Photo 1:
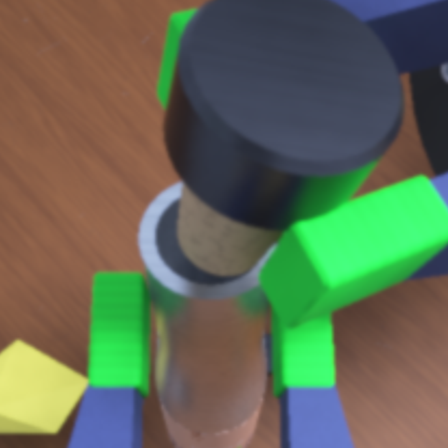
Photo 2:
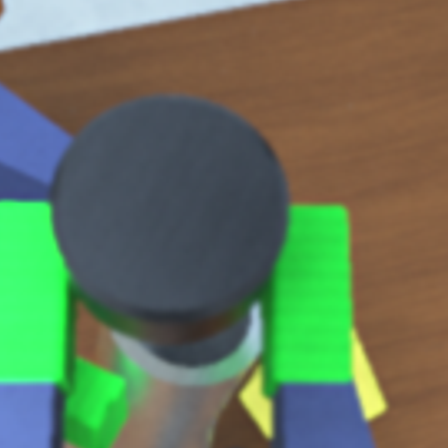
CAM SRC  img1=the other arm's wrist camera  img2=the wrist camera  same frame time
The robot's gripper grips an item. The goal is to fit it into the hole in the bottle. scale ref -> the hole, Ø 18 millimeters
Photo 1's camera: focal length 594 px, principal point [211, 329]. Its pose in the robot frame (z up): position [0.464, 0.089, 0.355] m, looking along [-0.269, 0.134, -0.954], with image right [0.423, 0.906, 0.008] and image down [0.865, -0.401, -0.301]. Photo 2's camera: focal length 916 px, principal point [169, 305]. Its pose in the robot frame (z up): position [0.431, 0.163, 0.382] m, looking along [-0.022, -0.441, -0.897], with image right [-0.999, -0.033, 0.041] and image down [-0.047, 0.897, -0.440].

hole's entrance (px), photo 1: [211, 235]
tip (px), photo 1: [222, 234]
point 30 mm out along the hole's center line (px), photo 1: [211, 91]
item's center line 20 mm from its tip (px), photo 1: [260, 151]
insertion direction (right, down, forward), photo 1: [0.00, 0.40, 0.92]
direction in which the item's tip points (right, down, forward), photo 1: [-0.21, 0.35, 0.91]
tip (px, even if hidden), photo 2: [168, 290]
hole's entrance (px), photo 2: [189, 306]
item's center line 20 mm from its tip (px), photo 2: [169, 243]
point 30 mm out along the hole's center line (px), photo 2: [232, 196]
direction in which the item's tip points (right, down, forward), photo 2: [0.00, 0.24, 0.97]
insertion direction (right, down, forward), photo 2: [-0.14, 0.40, 0.91]
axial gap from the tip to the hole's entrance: 0.0050 m
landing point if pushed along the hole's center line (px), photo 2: [163, 305]
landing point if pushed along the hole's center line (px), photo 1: [221, 251]

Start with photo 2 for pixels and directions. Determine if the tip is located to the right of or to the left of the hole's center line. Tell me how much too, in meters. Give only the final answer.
0.0033 m left

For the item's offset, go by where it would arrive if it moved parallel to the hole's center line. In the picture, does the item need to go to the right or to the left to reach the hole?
It needs to go to the right.

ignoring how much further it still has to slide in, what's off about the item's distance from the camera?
it's too close

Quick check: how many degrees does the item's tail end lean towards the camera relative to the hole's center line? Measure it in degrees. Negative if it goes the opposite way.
+11.6

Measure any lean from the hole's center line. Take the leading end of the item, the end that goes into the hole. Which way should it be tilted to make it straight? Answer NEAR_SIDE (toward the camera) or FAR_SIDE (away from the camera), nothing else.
NEAR_SIDE

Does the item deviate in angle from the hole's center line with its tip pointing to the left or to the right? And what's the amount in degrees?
4.2 degrees right

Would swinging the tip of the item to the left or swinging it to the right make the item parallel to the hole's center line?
left

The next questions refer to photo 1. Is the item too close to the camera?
Yes.

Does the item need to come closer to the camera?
No.
